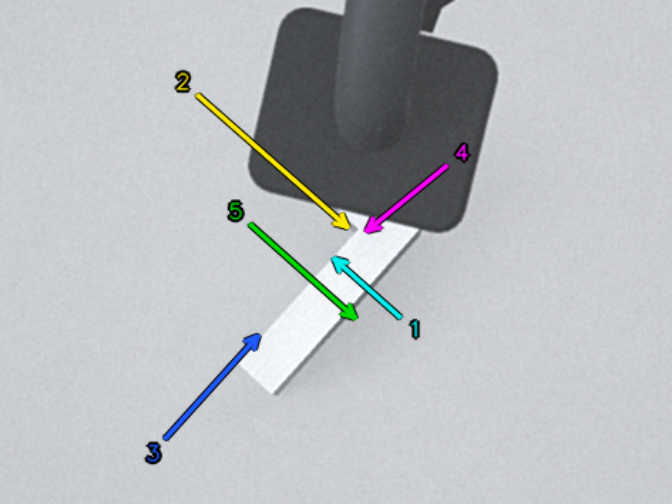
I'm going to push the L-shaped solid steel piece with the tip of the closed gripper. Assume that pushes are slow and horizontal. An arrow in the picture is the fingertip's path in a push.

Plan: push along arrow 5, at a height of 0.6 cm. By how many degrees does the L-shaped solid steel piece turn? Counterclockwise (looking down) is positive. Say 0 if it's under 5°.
26
